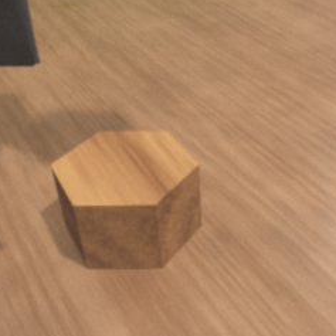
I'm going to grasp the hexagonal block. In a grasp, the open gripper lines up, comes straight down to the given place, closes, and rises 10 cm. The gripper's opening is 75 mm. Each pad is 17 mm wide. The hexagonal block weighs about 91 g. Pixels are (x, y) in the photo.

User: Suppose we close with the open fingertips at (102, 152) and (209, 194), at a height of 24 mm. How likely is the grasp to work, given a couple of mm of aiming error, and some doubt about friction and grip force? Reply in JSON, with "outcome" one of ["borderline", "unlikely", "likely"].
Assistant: {"outcome": "likely"}
